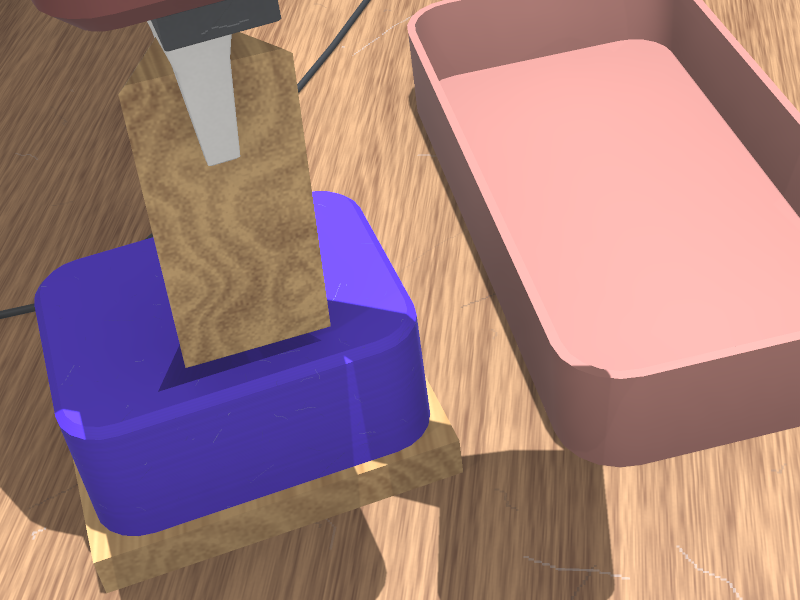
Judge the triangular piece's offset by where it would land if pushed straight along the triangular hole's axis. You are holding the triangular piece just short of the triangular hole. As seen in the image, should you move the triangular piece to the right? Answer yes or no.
No
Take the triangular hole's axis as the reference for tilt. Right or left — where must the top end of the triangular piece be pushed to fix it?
It must be pushed to the left.
